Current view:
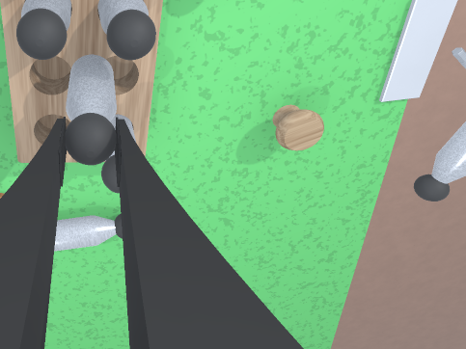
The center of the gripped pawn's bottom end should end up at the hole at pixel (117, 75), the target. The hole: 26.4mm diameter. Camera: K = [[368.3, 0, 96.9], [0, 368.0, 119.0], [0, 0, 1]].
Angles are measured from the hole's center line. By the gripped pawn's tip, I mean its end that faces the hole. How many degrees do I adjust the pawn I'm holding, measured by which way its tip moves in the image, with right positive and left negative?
-2°

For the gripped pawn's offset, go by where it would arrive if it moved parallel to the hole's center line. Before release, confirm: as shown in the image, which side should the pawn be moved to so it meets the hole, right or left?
Right

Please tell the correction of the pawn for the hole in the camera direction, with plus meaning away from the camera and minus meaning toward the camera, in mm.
+7.3 mm

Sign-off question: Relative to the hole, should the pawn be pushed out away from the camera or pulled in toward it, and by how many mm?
Out away from the camera, 7.3 mm

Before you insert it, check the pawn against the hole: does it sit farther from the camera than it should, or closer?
Closer
